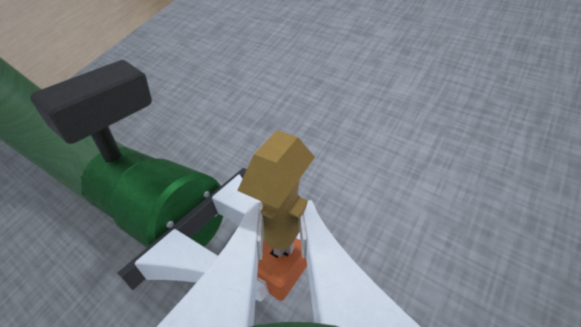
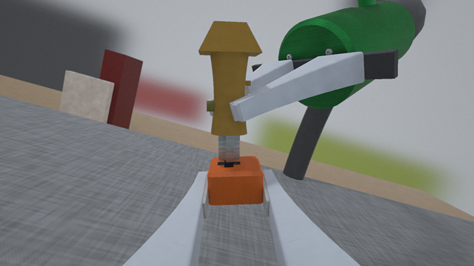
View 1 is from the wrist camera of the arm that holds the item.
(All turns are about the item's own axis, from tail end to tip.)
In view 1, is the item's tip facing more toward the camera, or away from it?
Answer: away
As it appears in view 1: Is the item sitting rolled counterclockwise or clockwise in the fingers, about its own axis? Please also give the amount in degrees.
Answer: clockwise, 32°
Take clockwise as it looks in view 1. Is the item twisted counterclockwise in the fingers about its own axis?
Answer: no
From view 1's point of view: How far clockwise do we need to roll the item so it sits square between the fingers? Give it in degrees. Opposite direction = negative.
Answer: -32
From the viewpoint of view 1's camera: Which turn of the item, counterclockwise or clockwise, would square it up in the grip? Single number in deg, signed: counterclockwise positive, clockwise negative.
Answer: 32
